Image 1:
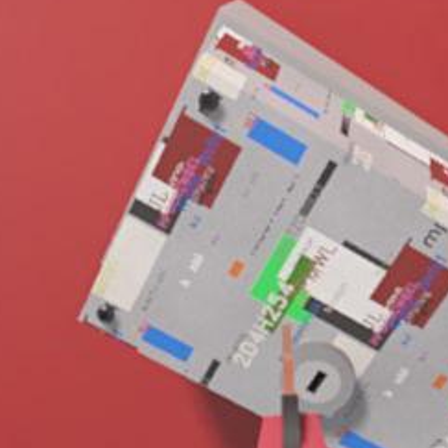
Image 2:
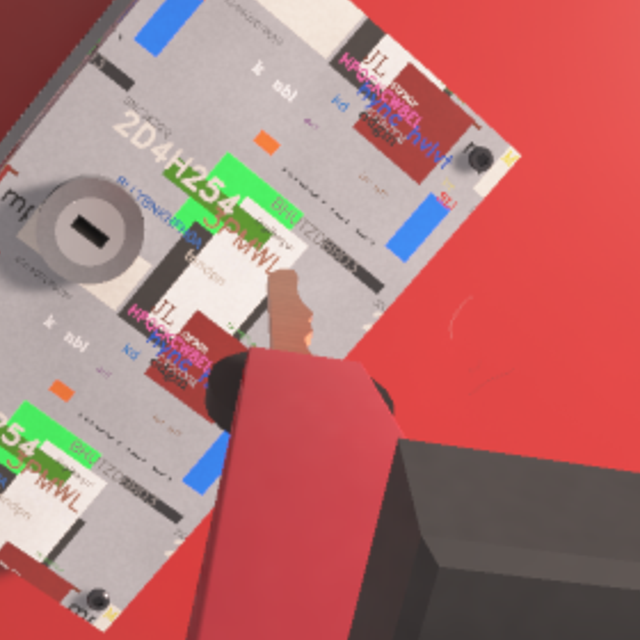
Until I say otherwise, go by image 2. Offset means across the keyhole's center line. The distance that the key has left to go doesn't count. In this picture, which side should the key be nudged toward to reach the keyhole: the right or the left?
It should be nudged toward the left.
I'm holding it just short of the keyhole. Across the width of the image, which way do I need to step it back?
To the left.
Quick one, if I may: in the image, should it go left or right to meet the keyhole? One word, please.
left
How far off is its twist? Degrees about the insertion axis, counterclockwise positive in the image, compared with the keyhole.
+31
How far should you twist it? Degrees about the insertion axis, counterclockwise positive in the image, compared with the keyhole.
-31
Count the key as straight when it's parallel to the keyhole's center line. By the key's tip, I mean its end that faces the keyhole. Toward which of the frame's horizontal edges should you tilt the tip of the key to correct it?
Toward the bottom edge
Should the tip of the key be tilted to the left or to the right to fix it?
The tip should be tilted to the left.
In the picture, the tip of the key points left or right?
right
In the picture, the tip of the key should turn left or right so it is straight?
left
